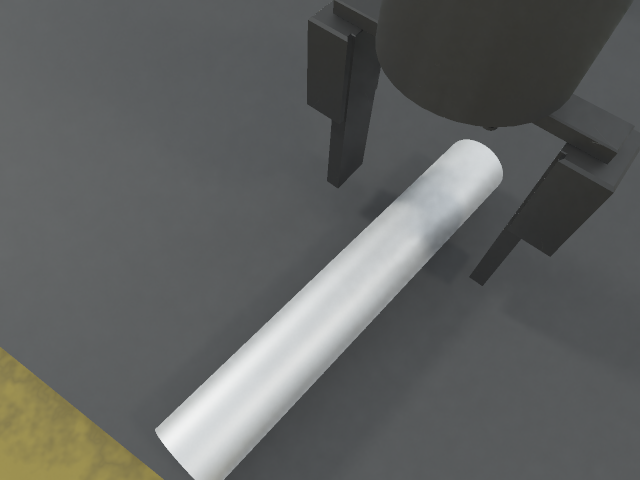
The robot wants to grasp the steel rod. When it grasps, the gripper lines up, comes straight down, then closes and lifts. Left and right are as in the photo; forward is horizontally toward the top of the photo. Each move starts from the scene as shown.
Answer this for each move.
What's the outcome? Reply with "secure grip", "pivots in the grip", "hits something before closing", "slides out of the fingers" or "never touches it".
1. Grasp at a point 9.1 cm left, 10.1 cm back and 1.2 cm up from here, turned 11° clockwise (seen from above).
slides out of the fingers
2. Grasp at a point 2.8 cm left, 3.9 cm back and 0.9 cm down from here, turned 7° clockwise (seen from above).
secure grip
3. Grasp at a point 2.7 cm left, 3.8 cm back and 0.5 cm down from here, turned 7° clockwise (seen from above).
secure grip
